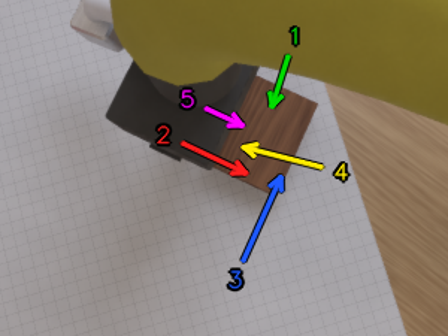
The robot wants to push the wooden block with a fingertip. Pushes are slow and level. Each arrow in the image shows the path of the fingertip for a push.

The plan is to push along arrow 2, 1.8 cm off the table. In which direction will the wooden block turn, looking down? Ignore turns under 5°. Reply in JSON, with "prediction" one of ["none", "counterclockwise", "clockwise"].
{"prediction": "counterclockwise"}
